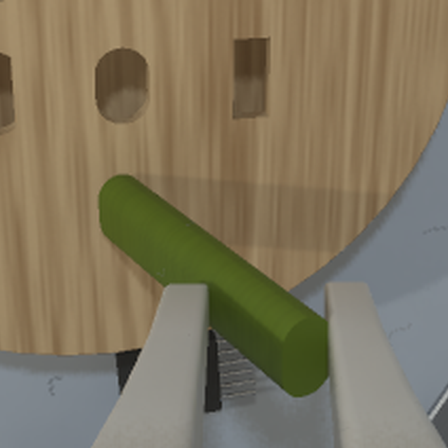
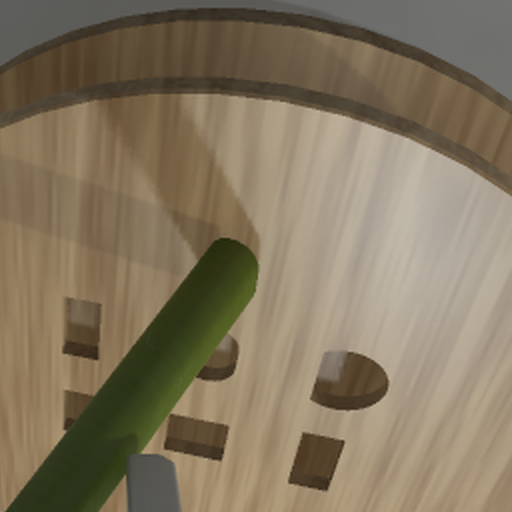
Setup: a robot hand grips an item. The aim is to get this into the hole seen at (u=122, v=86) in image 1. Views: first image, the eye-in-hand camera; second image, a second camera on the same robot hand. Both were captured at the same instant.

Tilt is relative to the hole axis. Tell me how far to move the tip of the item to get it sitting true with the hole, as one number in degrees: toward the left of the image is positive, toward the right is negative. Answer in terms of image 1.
-18°
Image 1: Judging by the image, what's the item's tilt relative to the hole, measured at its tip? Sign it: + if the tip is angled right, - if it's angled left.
-18°
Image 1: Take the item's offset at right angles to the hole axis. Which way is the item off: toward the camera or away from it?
Away from the camera, 18.9 mm.
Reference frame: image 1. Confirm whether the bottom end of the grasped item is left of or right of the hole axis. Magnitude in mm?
left, 6.6 mm
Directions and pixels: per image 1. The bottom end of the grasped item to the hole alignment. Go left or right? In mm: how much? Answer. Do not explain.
right, 6.6 mm
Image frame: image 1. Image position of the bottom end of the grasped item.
(120, 207)
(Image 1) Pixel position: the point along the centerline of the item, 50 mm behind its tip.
(290, 343)
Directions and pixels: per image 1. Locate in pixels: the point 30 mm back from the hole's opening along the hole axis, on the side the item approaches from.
(152, 161)
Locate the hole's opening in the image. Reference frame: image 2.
(210, 355)
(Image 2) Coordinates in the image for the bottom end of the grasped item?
(232, 270)
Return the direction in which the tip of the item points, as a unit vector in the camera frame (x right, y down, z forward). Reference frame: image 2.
[0.52, -0.70, 0.48]
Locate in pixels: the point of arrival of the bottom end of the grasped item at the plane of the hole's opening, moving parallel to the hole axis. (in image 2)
(234, 263)
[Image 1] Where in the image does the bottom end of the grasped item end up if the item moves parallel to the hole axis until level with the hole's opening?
(119, 204)
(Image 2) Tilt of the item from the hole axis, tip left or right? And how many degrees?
right, 18 degrees
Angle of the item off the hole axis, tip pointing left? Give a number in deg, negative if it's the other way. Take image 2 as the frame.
-18
